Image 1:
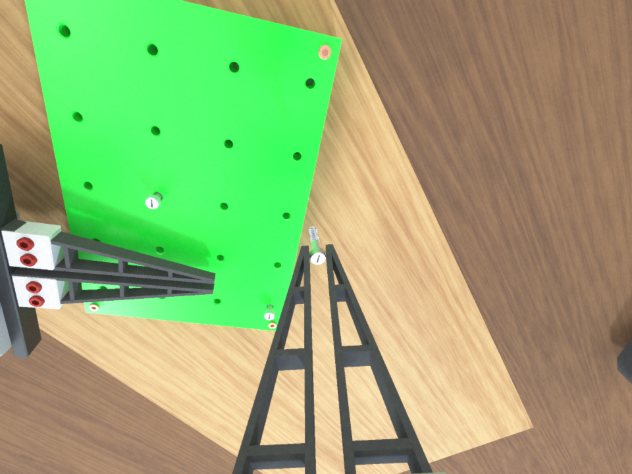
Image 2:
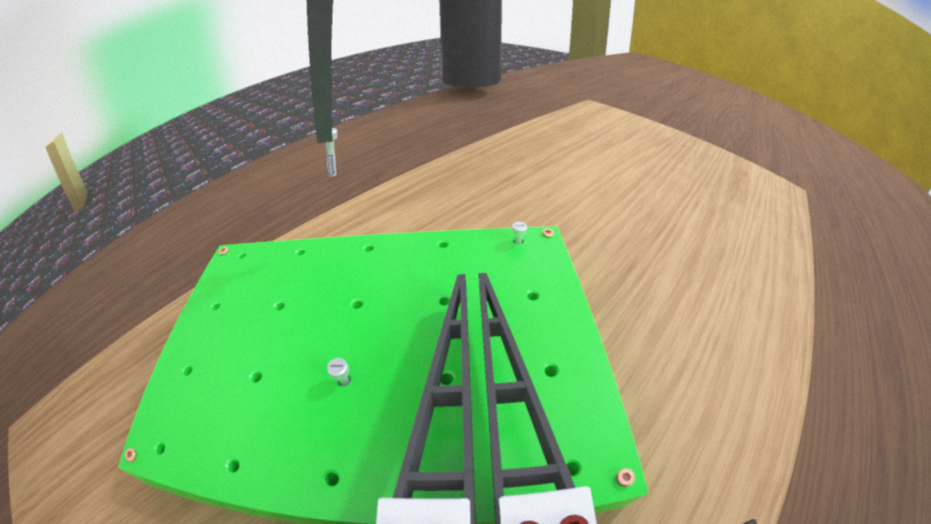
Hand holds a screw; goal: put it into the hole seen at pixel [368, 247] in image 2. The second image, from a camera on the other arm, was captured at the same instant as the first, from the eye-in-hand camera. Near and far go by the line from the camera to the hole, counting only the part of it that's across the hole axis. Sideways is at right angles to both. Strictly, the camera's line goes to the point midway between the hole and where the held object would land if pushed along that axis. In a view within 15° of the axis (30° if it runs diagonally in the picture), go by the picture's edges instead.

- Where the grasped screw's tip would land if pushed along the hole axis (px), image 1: (309, 199)
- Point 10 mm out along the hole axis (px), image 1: (286, 226)
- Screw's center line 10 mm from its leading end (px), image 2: (330, 149)
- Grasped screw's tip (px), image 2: (332, 174)
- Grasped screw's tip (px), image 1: (312, 229)

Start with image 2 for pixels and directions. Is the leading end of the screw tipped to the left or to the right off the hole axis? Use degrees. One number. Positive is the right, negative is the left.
-7
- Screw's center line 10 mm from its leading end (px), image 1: (315, 245)

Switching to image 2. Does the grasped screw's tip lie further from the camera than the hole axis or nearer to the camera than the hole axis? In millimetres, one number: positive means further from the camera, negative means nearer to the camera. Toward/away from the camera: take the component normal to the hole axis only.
11.9

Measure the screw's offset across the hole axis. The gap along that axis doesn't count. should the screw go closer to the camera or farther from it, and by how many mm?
closer to the camera, 11.9 mm
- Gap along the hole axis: 29.0 mm
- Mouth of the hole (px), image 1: (286, 216)

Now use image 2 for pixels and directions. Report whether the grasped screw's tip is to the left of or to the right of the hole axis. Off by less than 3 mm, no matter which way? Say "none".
Left

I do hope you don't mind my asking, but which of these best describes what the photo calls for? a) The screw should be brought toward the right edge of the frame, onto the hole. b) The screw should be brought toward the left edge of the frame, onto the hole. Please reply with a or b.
a
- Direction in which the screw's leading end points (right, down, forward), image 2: [-0.09, 0.80, 0.60]
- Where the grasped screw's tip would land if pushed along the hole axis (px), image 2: (347, 235)
